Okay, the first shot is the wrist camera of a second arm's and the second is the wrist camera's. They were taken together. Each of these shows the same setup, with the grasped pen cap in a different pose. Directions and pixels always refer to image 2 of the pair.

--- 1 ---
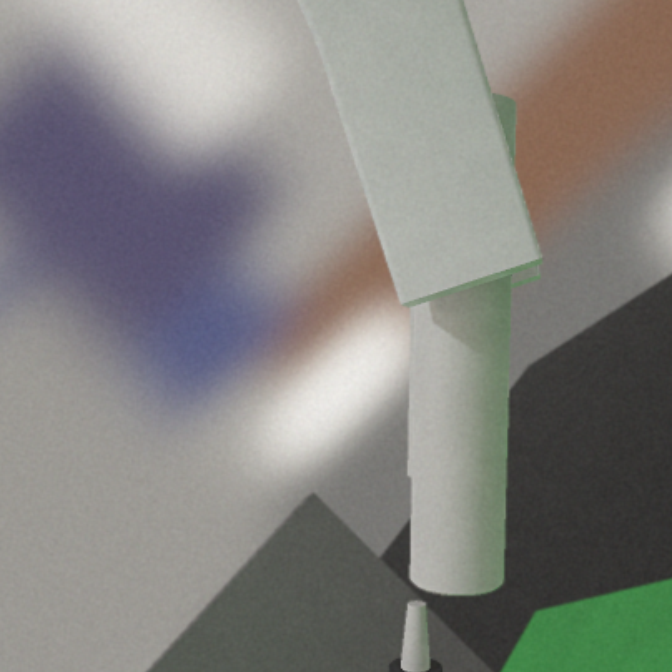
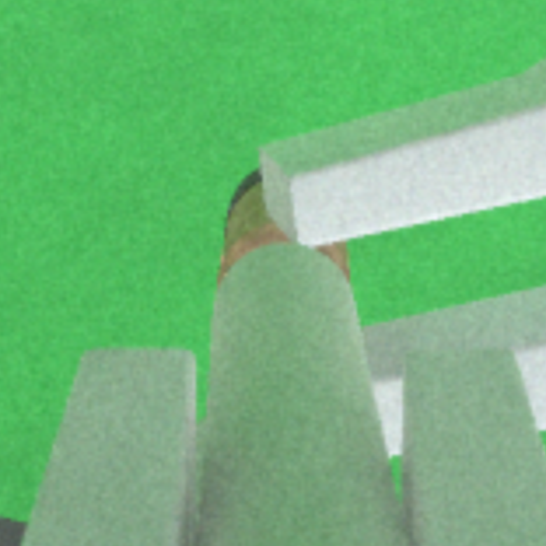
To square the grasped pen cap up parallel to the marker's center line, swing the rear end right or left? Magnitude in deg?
2° left
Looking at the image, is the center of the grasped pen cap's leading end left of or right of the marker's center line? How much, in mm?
0.1 mm right
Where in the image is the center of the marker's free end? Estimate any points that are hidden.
(280, 361)

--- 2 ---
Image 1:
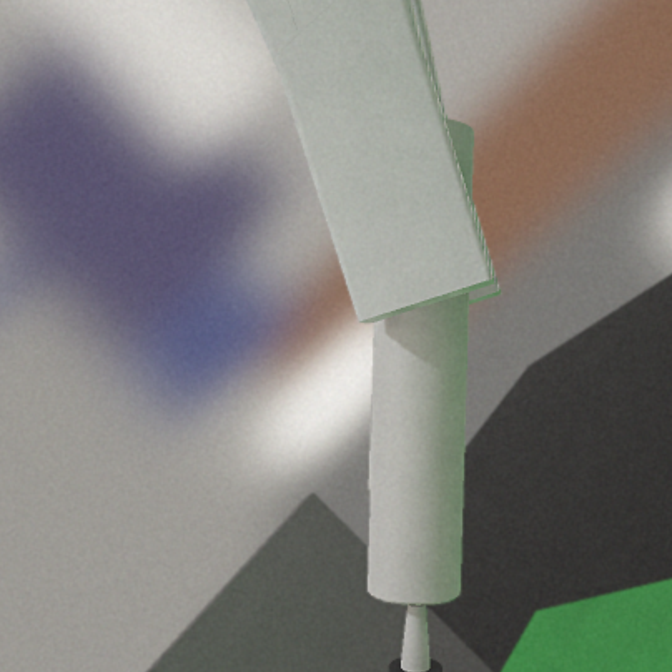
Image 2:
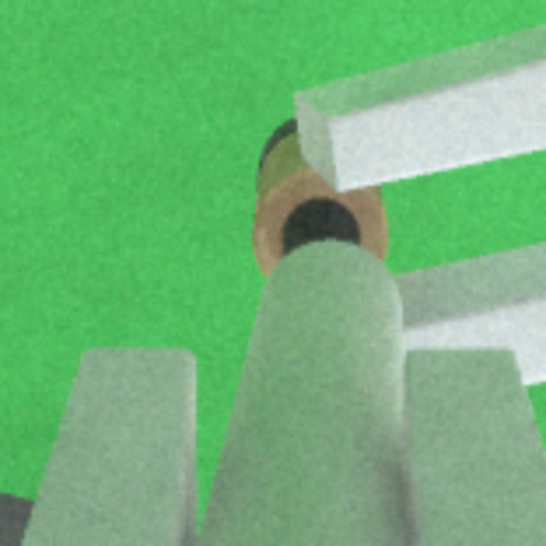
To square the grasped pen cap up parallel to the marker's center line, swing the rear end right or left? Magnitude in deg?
3° right
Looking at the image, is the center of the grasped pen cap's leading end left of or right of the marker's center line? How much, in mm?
0.6 mm right
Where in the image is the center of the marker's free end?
(323, 301)
